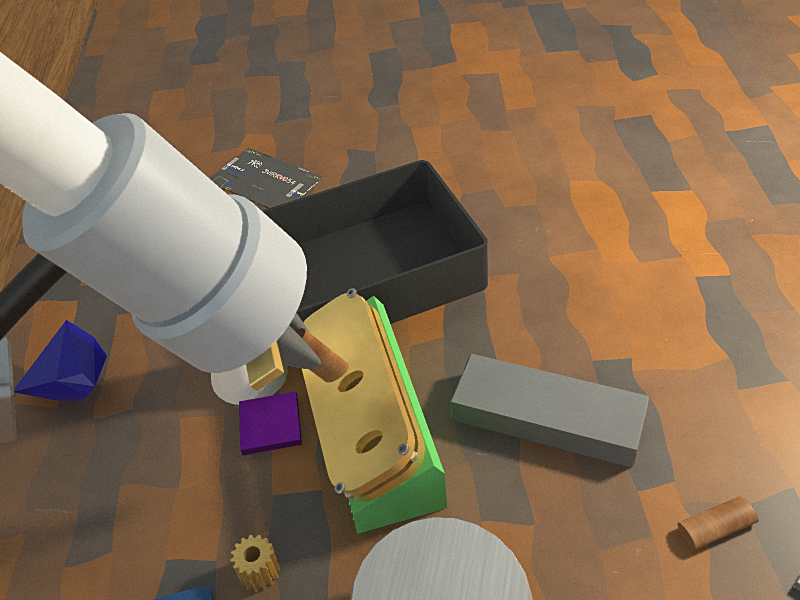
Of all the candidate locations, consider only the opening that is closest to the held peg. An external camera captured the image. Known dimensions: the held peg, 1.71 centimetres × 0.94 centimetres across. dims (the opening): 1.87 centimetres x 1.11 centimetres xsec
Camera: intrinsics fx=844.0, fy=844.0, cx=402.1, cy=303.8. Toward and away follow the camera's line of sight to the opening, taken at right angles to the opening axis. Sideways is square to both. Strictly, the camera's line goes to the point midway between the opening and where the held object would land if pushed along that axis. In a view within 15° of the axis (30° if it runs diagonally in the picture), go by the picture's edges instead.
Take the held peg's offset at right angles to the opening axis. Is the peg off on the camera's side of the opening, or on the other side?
the camera's side
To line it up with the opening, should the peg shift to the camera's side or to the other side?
the other side
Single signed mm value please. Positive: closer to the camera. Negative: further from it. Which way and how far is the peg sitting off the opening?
10.7
